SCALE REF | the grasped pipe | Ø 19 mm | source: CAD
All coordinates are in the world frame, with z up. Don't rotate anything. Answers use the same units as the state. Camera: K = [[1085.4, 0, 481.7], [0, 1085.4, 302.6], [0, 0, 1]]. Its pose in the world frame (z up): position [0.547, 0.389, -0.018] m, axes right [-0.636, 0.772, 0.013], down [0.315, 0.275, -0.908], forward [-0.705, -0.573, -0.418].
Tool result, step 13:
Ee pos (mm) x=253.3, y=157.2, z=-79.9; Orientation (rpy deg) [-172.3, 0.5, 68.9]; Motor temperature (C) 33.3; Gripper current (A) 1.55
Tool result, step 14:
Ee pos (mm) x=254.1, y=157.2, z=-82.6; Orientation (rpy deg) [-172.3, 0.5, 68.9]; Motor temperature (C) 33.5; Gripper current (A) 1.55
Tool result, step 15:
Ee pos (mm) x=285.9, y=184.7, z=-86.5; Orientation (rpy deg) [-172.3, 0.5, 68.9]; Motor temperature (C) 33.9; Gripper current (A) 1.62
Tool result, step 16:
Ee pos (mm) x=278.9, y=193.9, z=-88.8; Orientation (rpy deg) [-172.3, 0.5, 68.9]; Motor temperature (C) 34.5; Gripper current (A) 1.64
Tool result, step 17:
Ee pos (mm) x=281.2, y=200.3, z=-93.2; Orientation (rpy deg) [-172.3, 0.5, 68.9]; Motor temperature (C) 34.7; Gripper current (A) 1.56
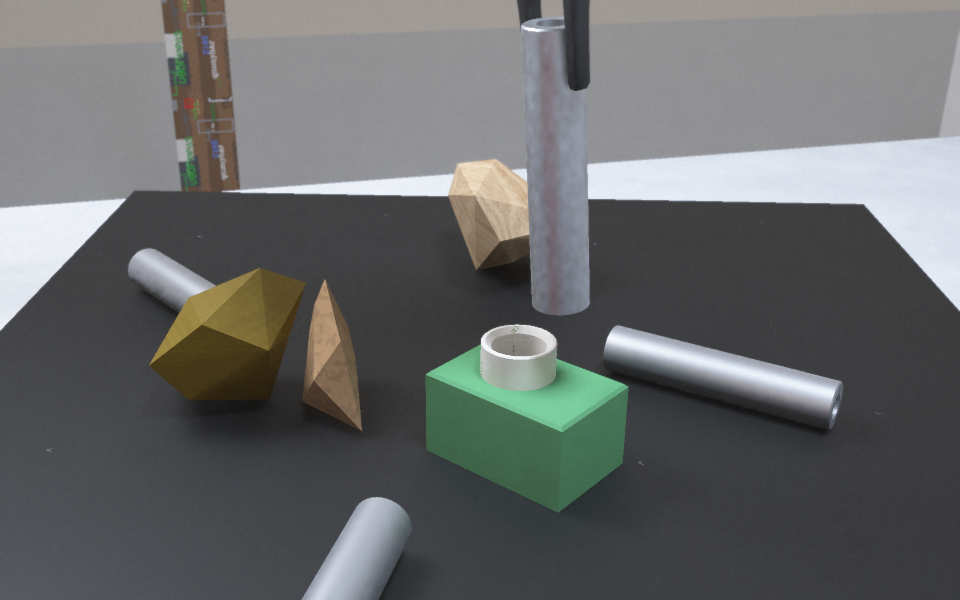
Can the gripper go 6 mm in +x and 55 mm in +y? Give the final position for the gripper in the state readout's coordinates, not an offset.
x=287.2, y=255.3, z=-93.2

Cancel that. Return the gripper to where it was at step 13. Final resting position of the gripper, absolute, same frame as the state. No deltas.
x=253.3, y=157.2, z=-79.9

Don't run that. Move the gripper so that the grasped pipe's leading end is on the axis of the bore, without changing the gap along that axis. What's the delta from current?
x=0.9, y=-16.0, z=0.0
